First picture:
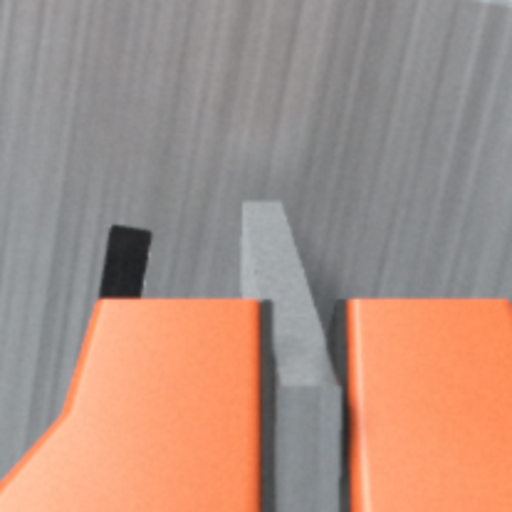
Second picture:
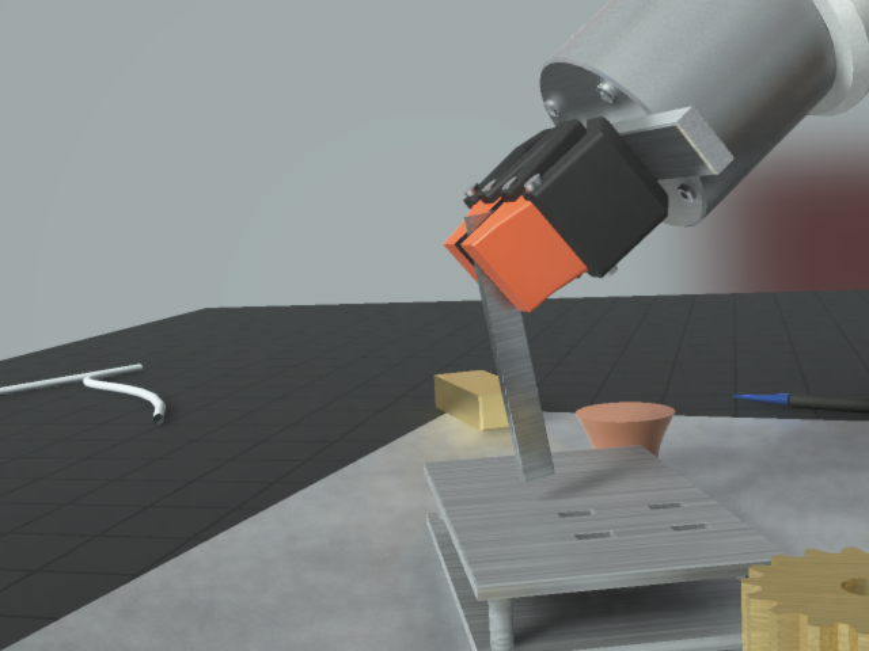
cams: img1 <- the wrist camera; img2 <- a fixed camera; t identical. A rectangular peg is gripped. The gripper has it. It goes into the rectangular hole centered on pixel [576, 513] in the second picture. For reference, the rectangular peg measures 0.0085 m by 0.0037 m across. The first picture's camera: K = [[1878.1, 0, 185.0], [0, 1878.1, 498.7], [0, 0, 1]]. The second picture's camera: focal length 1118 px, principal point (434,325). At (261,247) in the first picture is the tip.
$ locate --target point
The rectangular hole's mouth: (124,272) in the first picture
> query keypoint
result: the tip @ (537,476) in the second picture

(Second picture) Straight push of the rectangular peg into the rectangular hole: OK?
Not yet. Tilt the rectangular peg's tail end 9.1° to the right and 2.4° away from the viewer, pivoting on its tip. Roll it 9.9° clockwise, as seen from its tail end. Move the rectangular peg 0.93 cm to the right and 1.03 cm toward the viewer. Then push it straight in.
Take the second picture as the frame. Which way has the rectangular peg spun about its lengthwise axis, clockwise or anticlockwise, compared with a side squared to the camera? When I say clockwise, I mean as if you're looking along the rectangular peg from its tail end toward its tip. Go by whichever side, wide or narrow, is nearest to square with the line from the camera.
Anticlockwise
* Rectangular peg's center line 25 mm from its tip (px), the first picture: (273,303)
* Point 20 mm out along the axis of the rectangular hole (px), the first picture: (113,351)
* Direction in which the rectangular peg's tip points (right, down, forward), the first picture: [0.00, -0.30, 0.95]
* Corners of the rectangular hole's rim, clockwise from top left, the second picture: (557,512), (592,509), (596,514), (560,517)
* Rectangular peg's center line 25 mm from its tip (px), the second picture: (517,382)
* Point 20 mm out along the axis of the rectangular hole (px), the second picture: (573,433)
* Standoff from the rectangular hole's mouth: 0.67 cm
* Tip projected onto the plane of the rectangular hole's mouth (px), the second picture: (538,502)
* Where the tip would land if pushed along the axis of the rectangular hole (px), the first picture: (260,224)
